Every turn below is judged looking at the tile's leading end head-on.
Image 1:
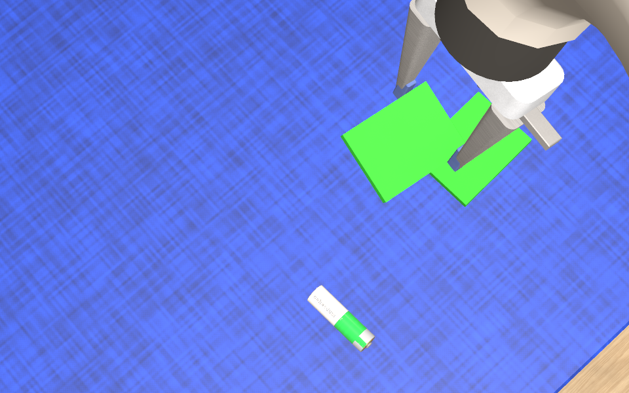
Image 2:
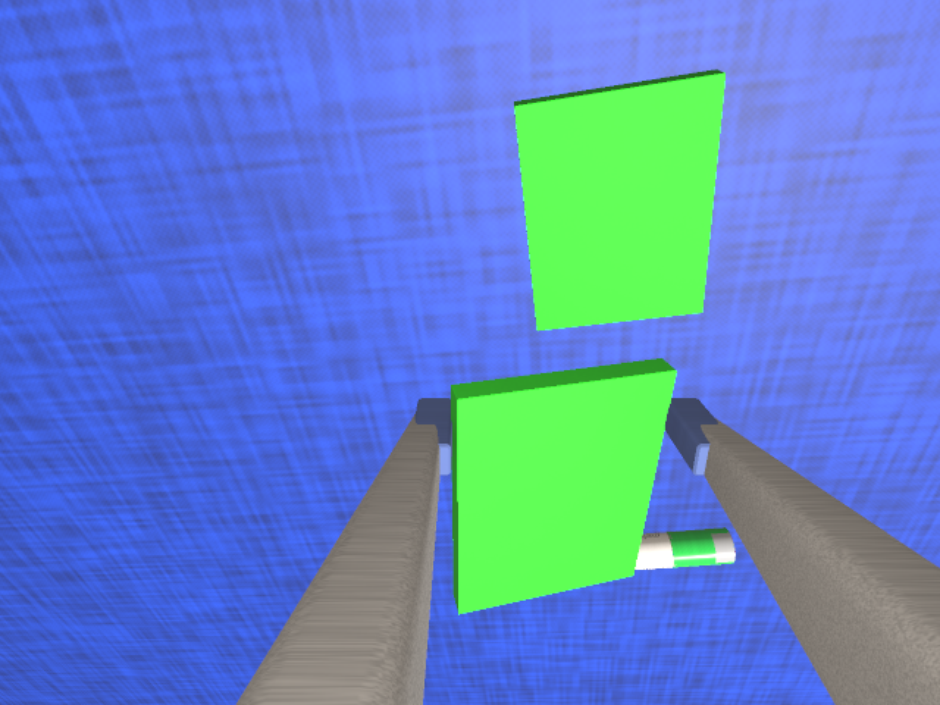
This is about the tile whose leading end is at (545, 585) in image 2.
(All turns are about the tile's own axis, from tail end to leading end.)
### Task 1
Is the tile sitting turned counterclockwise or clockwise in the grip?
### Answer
Clockwise
